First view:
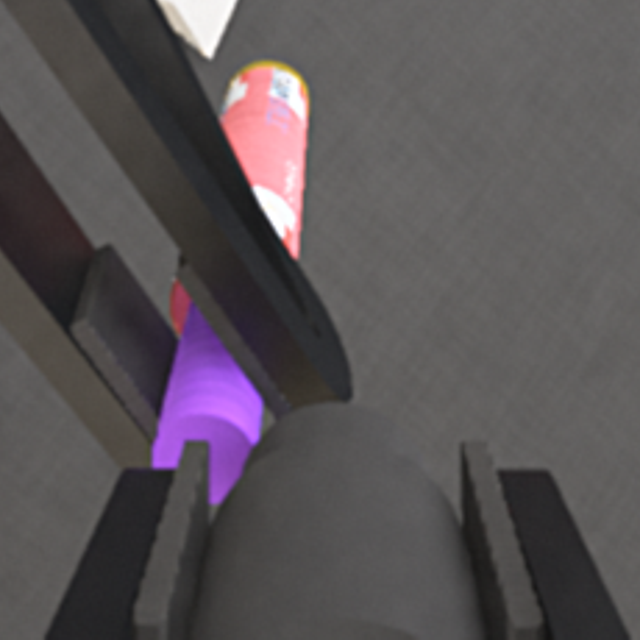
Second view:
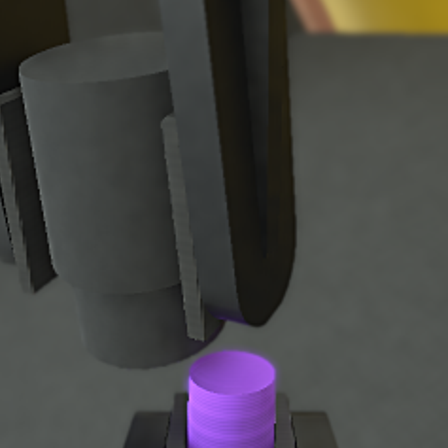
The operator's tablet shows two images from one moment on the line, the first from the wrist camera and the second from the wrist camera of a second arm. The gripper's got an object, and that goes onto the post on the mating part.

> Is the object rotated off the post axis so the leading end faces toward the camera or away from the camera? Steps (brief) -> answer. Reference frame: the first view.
If it were straight, the object would be seen about 40° from end-on
It's seen about 28° from end-on
Its tail end leans 40 - 28 = 12° toward the camera, so its leading end points away from the camera
Answer: away

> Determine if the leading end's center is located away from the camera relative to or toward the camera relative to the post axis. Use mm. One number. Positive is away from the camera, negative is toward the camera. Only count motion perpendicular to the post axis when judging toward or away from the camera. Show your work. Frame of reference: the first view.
The first view: leading end at x=335, y=498, post at x=204, y=459
The second view: leading end at x=155, y=321, post at x=232, y=371
Let g be the gap along the axis, d the offset away from the first view's camera, and s the offset to the right in the first view
s ≈ 13.1 mm
In the first view it looks 1.5 mm out along the axis: 0.62 g + 0.78 d - 0.07 s = 1.5
In the second view it looks 5.8 mm out along the axis: 0.88 g + 0.39 d + 0.26 s = 5.8
Solving: g = 2.1 mm, d = 1.4 mm
Answer: 1.4

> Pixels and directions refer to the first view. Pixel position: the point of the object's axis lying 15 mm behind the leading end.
x=336, y=592

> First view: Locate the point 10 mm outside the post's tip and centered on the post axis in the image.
x=190, y=535

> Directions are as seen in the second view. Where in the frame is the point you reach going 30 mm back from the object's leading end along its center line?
x=125, y=102

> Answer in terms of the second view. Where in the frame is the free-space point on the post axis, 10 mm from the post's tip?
x=233, y=289

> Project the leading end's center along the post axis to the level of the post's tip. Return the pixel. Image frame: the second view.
x=155, y=337

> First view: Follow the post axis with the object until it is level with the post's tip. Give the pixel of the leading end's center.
x=335, y=483
